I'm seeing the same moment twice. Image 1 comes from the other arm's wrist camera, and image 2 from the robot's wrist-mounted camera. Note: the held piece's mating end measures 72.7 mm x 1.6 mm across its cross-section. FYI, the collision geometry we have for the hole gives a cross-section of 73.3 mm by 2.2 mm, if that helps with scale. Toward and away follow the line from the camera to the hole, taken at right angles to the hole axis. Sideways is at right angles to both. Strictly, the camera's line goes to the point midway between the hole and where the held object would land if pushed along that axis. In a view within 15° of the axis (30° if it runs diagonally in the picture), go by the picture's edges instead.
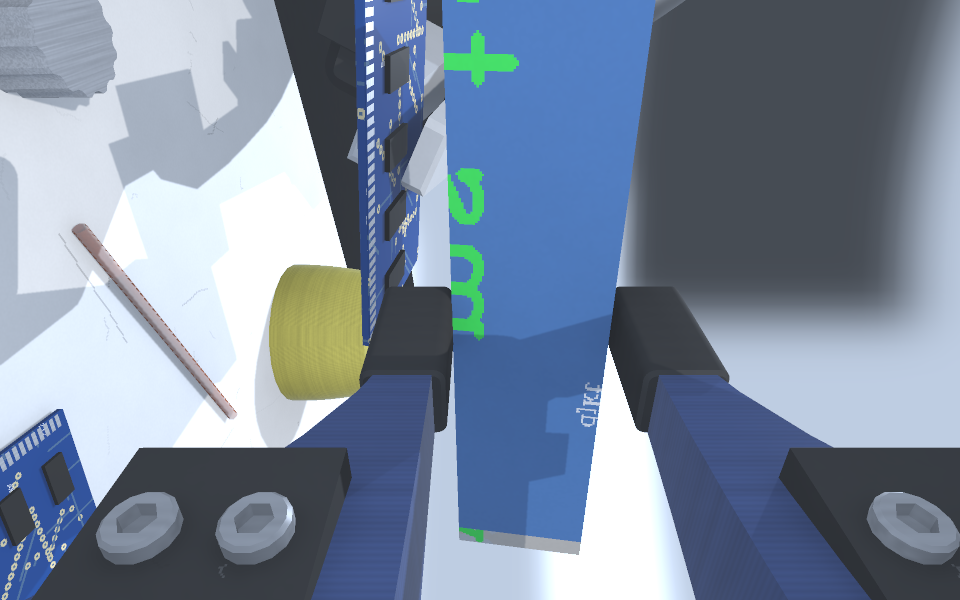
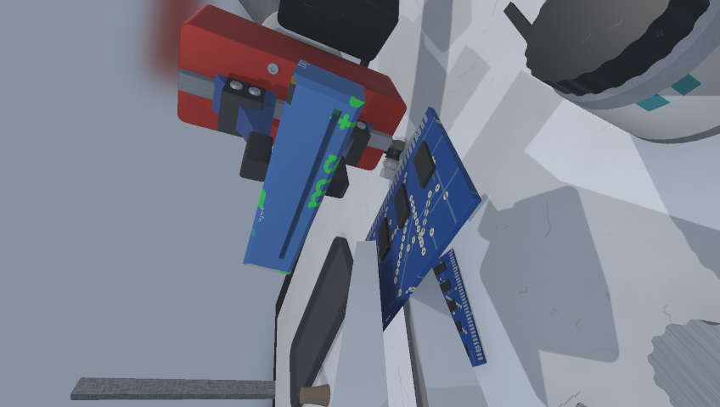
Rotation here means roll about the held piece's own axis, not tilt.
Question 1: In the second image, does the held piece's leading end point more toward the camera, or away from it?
away
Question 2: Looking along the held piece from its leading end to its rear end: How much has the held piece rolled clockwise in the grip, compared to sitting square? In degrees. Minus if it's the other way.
-21
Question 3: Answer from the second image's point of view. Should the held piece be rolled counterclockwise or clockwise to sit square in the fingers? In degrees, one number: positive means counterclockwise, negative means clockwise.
21
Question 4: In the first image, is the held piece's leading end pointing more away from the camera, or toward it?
toward
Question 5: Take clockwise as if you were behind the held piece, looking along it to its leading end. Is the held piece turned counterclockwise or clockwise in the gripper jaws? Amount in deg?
clockwise, 21°
